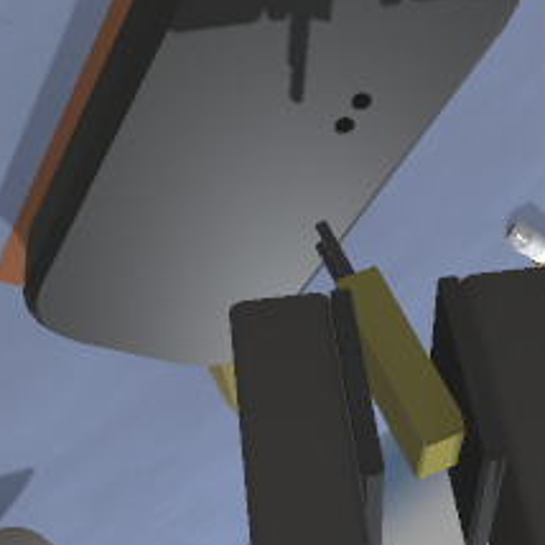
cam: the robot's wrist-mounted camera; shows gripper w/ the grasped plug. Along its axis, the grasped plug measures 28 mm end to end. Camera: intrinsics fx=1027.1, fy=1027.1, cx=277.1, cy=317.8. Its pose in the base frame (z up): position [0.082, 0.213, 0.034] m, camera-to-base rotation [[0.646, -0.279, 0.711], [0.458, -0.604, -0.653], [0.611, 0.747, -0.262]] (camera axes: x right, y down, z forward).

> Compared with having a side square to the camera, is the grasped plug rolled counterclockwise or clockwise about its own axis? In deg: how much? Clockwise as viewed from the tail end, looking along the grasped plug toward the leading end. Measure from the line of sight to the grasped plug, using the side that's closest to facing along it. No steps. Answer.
clockwise, 17.0 degrees
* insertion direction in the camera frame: [-0.11, -0.77, 0.63]
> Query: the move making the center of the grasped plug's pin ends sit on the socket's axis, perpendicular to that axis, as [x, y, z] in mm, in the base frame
[-0.3, 9.9, -0.2]
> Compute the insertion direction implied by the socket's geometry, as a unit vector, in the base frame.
[0.59, 0.00, -0.81]
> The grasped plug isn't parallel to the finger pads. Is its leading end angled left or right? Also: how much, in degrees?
left, 16.6 degrees
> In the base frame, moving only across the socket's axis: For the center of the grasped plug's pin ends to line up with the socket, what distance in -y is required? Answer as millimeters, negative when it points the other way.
-9.9
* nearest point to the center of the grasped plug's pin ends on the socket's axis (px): (366, 168)
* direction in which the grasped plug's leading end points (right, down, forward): [-0.39, -0.78, 0.49]
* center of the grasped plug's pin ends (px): (321, 235)
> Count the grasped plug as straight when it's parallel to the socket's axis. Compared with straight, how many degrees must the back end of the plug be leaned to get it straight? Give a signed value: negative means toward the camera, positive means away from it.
-10.2°
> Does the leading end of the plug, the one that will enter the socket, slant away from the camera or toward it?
toward
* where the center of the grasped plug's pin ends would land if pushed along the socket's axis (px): (310, 180)
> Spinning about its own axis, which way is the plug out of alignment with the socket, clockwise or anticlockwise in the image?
It's out anticlockwise.
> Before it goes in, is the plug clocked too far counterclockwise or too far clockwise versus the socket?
counterclockwise
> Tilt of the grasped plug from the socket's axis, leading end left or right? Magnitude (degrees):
left, 14.8 degrees
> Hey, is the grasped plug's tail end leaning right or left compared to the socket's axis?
right
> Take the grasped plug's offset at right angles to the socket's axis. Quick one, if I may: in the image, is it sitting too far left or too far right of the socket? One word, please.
left
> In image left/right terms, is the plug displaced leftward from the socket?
Yes
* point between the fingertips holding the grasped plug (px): (390, 337)
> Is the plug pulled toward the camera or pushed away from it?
pushed
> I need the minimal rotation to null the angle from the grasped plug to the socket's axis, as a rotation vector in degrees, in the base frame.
[1, -18, 1]
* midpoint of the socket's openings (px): (352, 113)
